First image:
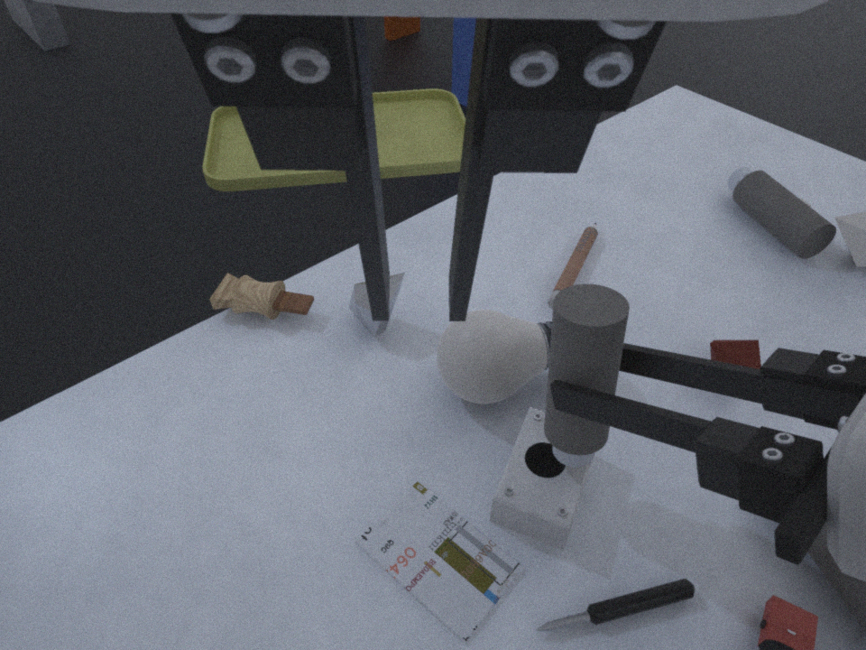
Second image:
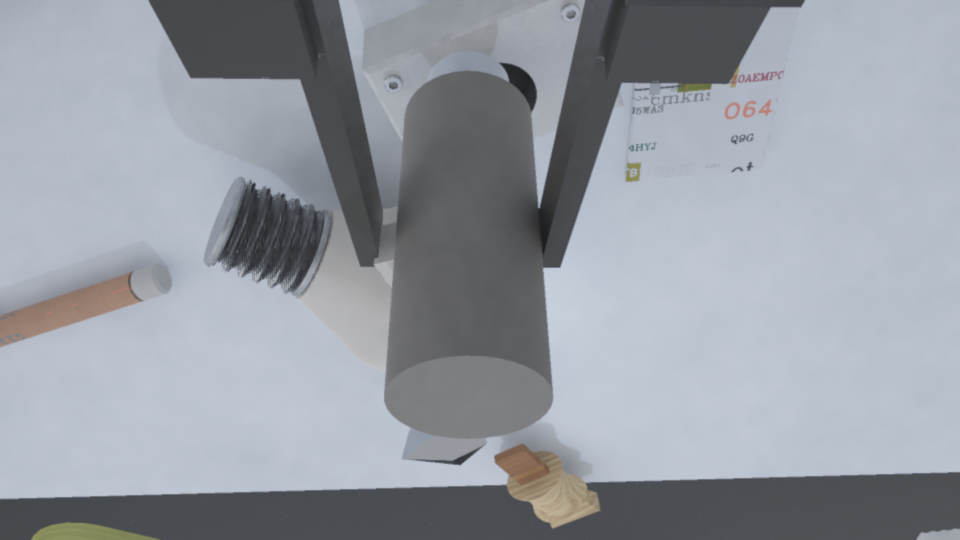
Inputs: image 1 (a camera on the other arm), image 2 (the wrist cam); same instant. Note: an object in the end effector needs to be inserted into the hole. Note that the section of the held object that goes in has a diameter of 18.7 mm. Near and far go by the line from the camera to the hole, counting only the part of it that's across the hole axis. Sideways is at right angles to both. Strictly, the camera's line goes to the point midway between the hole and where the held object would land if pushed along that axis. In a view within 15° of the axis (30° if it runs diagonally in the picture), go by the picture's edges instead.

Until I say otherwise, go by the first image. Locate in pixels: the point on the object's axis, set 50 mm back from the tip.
(583, 367)

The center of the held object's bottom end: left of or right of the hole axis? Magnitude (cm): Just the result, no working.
Right, 1.10 cm

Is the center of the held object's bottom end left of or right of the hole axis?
Right

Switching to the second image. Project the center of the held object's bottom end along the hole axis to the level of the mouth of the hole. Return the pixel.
(465, 67)

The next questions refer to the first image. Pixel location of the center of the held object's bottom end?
(573, 451)

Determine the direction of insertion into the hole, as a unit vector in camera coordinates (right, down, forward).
[-0.01, 0.70, 0.72]

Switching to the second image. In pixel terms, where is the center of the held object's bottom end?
(468, 83)

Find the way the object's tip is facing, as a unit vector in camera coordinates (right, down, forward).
[-0.01, -0.79, 0.62]

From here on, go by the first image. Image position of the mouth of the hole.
(545, 459)

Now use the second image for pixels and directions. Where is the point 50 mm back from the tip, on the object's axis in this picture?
(468, 252)

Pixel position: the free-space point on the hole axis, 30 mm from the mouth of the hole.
(512, 170)

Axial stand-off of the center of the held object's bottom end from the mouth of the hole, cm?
0.75 cm

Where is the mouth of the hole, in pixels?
(498, 98)

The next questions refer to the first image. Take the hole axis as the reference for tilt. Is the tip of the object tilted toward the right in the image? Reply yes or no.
yes

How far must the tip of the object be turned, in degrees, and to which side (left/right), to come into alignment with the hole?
6.3 degrees, left

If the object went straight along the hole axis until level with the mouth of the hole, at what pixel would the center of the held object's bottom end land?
(570, 460)

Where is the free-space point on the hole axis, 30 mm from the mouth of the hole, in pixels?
(554, 421)

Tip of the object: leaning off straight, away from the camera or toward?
Toward

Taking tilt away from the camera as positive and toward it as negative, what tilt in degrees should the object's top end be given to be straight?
-7.3°

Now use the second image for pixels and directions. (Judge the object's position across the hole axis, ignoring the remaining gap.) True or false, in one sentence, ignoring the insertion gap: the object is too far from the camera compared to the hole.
False, it is not too far from the camera.

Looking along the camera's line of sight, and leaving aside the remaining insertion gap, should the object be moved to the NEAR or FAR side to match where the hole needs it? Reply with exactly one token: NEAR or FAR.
FAR

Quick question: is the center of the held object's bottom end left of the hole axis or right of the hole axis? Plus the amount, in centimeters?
Left, 0.65 cm
